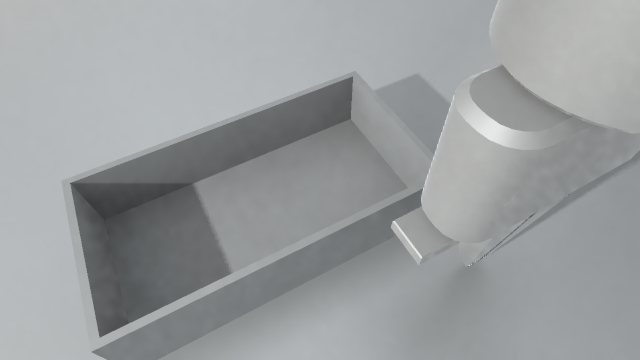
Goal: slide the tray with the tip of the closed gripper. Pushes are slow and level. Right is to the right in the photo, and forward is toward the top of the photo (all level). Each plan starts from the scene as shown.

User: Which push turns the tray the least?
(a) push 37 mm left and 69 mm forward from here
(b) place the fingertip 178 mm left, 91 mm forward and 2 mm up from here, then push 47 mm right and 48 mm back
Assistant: (b)
